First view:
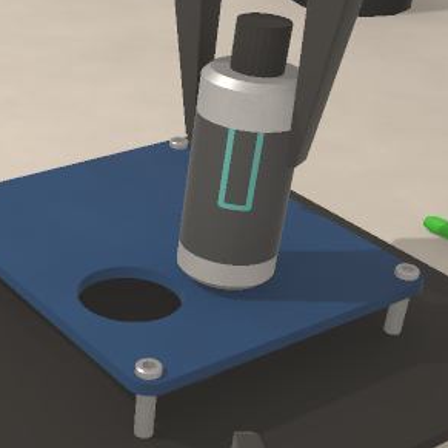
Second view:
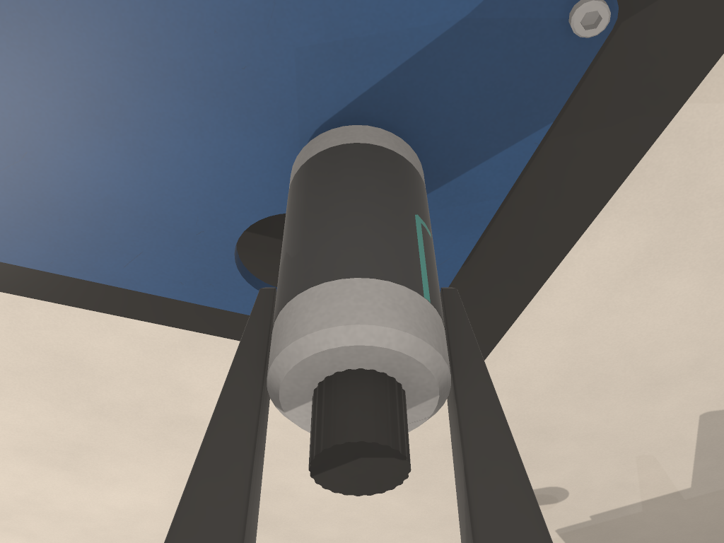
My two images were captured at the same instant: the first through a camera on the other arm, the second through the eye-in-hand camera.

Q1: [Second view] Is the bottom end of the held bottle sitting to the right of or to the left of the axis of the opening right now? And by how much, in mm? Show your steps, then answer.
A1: Leading end at [357, 178], opening at [297, 260]
Gap along the axis ≈ 1.6 mm
Pushed straight in, it lands at [357, 173]
Its miss has a component of 55.4 px right
Scale that way ≈ 4.42 px/mm
Offset = 55.4 / 4.42 = 12.5 mm
So: right, 12.5 mm
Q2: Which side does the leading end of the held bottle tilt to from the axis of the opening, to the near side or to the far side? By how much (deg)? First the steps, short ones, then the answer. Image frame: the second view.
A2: Leading end at [357, 178]
50 mm back along its center line: [358, 362]
If it were straight, that would be at [356, 371]
The difference has a component of 9.3 px to the near side
At about 3.81 px/mm, that's 9.3 / 3.81 = 2.4 mm
Its back end leans asin(2.4 / 50) = 3° that way, so its leading end points to the far side
So: far side, 3°
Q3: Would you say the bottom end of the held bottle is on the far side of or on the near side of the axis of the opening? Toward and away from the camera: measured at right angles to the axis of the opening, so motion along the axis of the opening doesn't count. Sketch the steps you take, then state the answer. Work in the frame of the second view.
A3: The second view: leading end at [357, 178], opening at [297, 260]
The first view: leading end at [224, 269], opening at [130, 293]
Let g be the gap along the axis, d the offset away from the second view's camera, and s the offset to the right in the second view
s ≈ 12.5 mm
In the second view it looks -18.5 mm out along the axis: 0.71 g + 0.71 d - 0.04 s = -18.5
In the first view it looks 8.4 mm out along the axis: 0.86 g - 0.41 d - 0.31 s = 8.4
Solving: g = 1.5 mm, d = -26.8 mm
So: near side
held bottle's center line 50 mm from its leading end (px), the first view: [252, 95]
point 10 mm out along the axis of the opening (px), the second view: [294, 290]
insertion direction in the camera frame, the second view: [0.00, -0.71, 0.71]
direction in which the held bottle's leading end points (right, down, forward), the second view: [-0.01, -0.67, 0.74]
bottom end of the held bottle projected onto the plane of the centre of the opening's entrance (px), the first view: [223, 274]
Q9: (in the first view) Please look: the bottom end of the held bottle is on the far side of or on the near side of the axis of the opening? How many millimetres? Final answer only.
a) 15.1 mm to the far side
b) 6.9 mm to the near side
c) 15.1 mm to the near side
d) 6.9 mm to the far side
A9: a
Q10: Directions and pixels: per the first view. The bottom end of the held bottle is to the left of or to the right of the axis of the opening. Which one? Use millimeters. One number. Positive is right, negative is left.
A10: 25.6
